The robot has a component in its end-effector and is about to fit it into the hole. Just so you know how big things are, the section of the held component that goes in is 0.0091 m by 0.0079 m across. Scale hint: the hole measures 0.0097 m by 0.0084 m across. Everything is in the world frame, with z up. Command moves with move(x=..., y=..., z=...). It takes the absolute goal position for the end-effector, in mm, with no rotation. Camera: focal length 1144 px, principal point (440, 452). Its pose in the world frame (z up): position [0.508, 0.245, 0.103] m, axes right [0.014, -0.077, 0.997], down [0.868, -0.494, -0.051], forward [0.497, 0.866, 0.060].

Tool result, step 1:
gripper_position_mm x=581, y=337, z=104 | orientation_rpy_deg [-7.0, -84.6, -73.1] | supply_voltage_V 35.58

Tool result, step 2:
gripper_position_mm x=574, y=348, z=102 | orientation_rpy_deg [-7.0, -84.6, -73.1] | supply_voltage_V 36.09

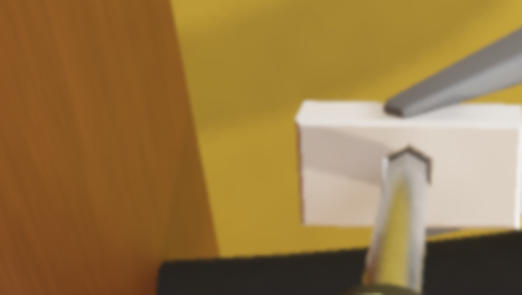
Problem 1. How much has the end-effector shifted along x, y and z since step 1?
x=-7, y=11, z=-2
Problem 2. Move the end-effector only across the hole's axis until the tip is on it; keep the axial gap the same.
move(x=574, y=348, z=102)
